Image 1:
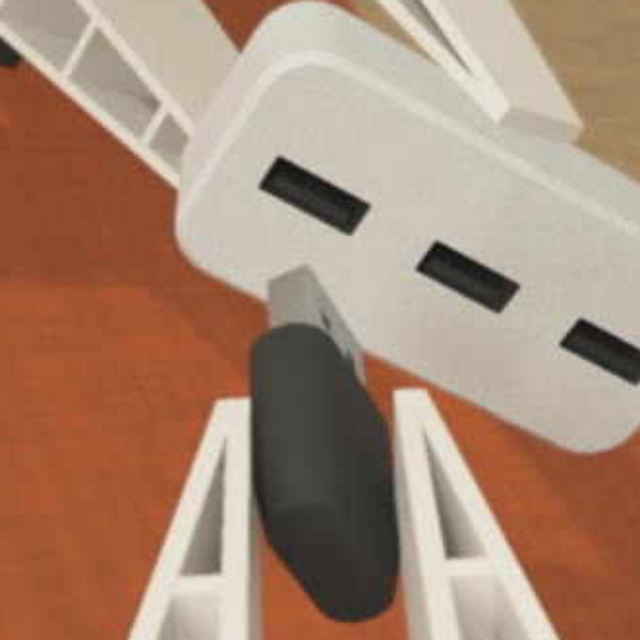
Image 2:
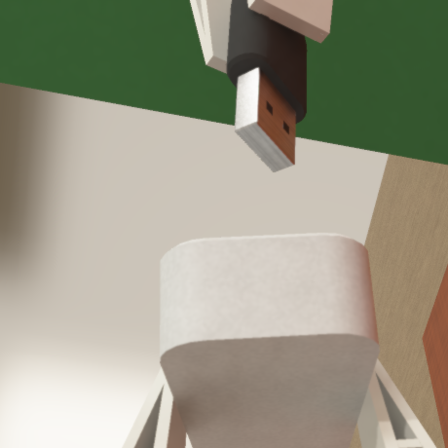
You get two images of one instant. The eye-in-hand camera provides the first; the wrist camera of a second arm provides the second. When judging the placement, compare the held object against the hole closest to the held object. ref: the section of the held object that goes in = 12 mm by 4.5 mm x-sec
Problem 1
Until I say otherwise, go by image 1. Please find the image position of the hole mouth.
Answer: (315, 196)
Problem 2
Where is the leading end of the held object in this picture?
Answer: (315, 314)
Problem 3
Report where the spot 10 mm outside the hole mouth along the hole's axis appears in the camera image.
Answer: (318, 240)
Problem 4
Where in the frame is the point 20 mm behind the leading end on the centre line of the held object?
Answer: (324, 450)
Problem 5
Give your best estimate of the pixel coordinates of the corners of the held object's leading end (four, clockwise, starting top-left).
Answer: (266, 279), (307, 261), (362, 347), (322, 363)
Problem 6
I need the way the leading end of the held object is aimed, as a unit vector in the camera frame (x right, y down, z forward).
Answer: [-0.10, -0.64, 0.77]
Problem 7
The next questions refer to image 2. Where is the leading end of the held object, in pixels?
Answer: (265, 149)
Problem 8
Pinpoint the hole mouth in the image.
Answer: (264, 273)
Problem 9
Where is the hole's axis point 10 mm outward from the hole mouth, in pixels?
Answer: (261, 217)
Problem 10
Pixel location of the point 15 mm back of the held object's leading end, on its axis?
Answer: (268, 81)
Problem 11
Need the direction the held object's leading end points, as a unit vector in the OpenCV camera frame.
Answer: [-0.01, 0.90, -0.44]
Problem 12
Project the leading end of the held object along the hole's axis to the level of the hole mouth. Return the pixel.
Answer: (273, 272)
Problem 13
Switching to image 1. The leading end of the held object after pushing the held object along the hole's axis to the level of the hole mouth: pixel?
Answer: (308, 205)
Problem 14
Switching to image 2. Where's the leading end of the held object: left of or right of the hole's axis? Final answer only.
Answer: Right
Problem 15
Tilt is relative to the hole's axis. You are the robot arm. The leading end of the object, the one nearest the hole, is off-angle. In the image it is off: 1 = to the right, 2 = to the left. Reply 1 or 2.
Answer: 2
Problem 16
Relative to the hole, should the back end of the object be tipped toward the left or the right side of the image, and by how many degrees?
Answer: Toward the left side, 5 degrees
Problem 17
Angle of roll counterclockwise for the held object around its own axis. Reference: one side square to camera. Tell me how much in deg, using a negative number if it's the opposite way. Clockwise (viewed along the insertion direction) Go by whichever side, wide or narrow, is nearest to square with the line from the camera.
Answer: -34
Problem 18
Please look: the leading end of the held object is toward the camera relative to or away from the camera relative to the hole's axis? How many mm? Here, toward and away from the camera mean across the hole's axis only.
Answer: 0.1 mm toward
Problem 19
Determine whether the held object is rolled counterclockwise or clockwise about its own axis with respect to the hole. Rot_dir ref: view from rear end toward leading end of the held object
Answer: Clockwise
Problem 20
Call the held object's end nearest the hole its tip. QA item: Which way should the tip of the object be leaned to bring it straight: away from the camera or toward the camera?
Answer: The tip should be leaned 3° away from the camera.
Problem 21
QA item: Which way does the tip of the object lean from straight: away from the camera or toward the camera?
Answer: The tip leans 3° toward the camera.
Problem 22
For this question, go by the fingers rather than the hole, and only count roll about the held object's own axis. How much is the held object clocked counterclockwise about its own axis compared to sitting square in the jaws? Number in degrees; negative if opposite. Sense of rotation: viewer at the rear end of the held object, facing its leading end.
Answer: +25
